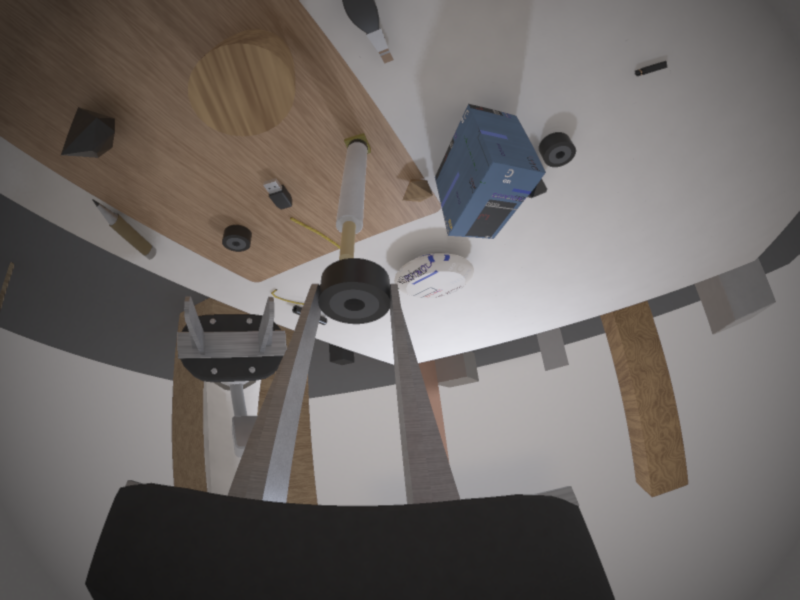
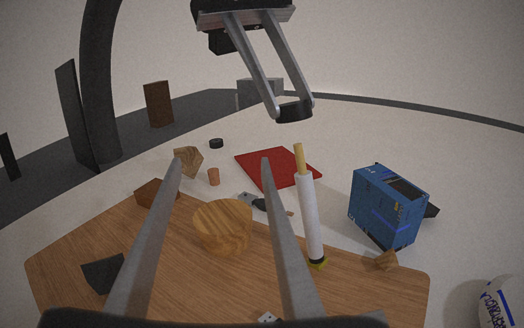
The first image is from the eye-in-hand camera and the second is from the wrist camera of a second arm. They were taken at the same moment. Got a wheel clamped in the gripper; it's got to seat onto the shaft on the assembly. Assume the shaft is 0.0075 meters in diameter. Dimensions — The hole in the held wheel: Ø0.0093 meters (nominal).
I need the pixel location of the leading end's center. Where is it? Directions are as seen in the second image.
(294, 119)
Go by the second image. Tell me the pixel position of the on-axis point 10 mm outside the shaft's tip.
(295, 131)
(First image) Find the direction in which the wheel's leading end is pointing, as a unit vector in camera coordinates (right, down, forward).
[-0.07, -0.79, 0.60]
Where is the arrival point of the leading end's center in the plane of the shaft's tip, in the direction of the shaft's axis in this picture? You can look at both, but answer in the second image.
(298, 141)
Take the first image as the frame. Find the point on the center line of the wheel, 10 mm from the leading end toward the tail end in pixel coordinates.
(354, 298)
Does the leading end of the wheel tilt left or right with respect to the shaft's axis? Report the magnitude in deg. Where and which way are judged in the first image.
0.0°
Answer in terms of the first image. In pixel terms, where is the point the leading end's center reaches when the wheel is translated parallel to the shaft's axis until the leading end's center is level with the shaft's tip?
(356, 250)
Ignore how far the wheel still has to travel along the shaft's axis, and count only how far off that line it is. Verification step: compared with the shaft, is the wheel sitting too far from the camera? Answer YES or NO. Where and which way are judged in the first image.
NO
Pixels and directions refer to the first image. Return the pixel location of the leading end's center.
(355, 280)
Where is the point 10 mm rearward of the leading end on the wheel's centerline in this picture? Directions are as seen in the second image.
(292, 107)
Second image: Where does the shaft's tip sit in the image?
(297, 143)
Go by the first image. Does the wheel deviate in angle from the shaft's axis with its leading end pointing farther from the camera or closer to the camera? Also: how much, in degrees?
0.0°
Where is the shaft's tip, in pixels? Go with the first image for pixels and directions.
(346, 259)
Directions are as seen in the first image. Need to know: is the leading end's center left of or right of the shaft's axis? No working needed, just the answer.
Right
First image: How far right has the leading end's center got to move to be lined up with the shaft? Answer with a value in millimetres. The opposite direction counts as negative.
-5
